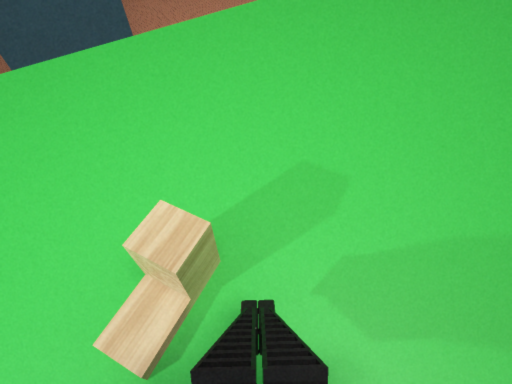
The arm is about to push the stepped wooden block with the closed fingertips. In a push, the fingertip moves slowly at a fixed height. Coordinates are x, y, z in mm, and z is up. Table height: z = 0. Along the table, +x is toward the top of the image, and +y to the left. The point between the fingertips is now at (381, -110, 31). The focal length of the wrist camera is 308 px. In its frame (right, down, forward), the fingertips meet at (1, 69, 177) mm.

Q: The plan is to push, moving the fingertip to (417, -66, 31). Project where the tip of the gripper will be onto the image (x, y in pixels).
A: (189, 254)

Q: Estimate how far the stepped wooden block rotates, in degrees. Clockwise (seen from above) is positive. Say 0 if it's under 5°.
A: -16

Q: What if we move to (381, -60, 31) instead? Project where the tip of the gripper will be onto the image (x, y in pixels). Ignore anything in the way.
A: (170, 312)

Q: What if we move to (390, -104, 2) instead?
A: (248, 310)

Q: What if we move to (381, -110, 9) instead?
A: (258, 322)

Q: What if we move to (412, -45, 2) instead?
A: (166, 279)
